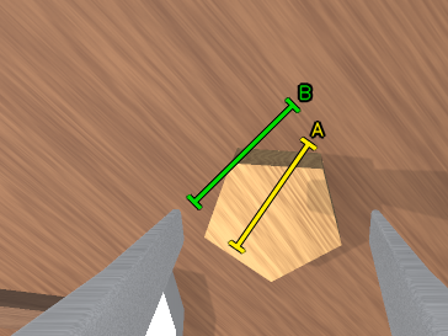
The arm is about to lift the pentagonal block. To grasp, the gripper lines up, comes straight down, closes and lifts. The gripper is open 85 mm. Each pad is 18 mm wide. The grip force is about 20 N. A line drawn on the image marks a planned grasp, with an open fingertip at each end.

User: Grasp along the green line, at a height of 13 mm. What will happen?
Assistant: A finger catches its edge, and pushes it aside.
